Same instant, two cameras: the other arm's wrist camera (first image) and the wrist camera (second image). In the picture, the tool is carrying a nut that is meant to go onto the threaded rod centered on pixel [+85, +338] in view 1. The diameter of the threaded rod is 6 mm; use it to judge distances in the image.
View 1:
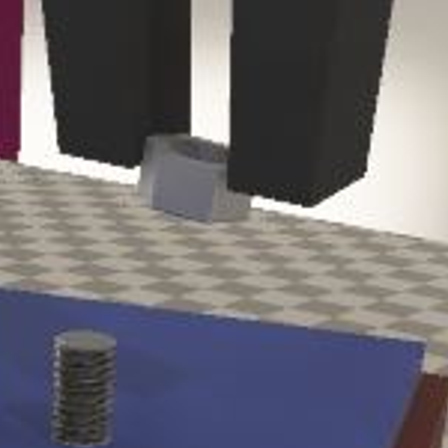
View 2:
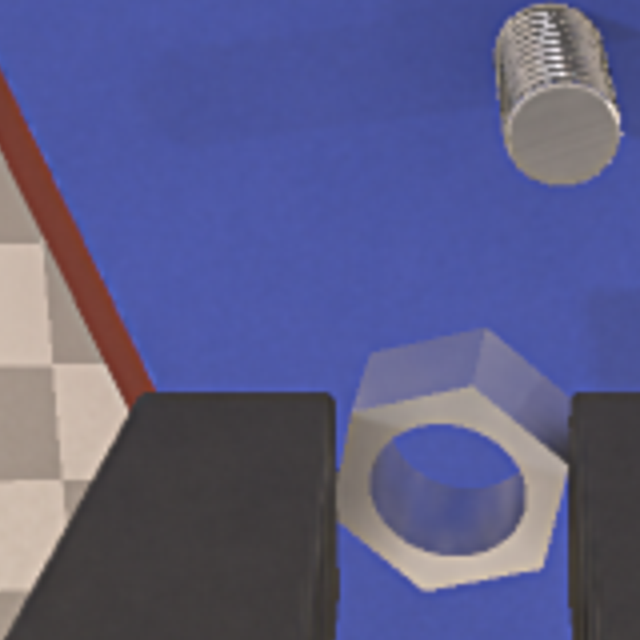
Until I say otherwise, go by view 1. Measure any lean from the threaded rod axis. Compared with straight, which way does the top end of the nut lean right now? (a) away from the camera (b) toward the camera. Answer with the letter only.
b

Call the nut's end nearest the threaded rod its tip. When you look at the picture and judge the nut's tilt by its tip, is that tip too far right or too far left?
The tip is too far left.

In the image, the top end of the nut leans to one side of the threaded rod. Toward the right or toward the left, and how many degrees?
Toward the right, 8°

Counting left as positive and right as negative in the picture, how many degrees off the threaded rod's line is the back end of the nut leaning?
-8°

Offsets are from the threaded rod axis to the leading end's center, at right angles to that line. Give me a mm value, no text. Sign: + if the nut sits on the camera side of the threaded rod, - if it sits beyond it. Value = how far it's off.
-3.9

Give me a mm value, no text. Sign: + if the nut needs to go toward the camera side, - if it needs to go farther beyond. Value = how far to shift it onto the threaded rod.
3.9

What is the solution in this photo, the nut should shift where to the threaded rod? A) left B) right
A
